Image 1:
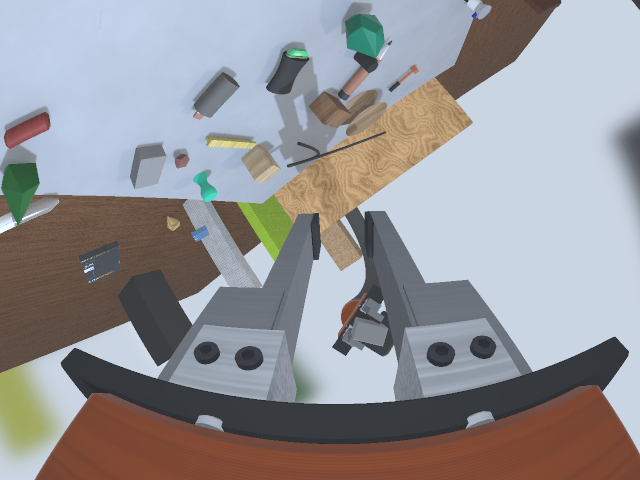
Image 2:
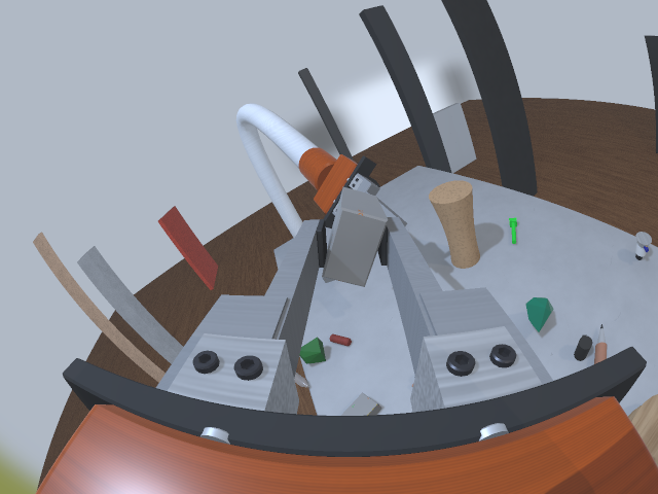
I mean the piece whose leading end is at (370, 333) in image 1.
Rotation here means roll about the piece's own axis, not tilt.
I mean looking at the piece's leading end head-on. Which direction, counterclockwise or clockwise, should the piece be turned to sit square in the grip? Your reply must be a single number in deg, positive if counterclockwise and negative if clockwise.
-18

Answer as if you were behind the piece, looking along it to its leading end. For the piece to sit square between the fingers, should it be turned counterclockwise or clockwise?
counterclockwise

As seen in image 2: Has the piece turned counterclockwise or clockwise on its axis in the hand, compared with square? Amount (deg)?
clockwise, 18°
